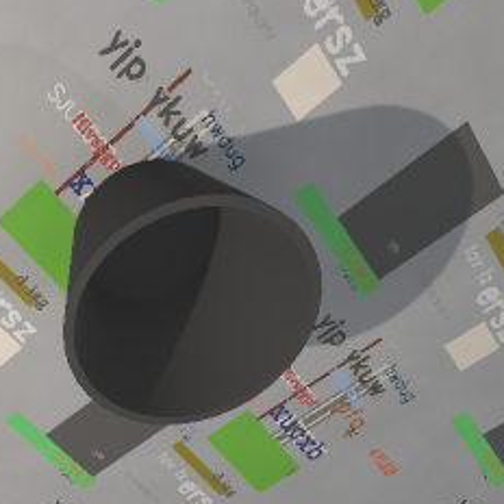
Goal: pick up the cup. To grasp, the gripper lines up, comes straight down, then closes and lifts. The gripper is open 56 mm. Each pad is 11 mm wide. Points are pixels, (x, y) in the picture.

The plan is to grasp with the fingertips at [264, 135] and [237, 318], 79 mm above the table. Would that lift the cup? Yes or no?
No
